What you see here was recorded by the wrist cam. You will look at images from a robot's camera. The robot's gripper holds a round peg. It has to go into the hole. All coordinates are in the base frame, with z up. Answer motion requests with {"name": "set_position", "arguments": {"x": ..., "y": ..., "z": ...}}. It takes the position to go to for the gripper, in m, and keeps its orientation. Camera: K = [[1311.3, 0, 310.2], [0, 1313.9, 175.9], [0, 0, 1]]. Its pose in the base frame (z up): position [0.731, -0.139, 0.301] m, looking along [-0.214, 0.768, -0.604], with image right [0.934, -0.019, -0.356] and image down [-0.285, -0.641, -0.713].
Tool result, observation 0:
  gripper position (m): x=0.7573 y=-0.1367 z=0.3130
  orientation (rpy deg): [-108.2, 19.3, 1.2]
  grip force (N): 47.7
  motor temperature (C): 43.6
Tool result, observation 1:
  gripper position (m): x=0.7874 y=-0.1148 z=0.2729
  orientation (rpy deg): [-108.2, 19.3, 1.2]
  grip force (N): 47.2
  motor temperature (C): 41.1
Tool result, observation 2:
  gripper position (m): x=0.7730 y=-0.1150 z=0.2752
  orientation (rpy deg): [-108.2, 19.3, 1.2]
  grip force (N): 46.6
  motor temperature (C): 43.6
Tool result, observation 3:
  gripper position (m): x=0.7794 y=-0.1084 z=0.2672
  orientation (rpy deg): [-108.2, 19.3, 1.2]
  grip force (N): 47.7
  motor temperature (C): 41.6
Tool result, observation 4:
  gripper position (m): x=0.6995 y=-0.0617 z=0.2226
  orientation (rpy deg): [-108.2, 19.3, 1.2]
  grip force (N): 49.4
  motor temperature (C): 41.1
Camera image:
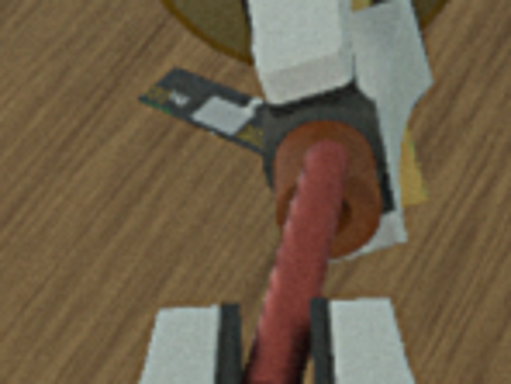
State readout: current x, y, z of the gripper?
x=0.6995 y=-0.0617 z=0.2226
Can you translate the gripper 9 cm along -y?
{"name": "set_position", "arguments": {"x": 0.6995, "y": -0.1517, "z": 0.2226}}
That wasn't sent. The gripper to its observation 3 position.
{"name": "set_position", "arguments": {"x": 0.7794, "y": -0.1084, "z": 0.2672}}
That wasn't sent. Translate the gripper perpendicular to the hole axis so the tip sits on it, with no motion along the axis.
{"name": "set_position", "arguments": {"x": 0.6972, "y": -0.0634, "z": 0.2159}}
